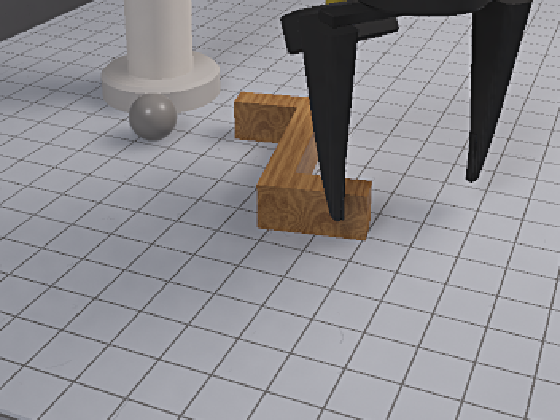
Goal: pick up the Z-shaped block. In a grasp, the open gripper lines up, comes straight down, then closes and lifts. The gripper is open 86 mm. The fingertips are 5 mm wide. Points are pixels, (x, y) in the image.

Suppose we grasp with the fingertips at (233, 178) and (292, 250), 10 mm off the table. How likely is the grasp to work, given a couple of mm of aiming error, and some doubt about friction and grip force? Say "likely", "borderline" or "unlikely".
unlikely
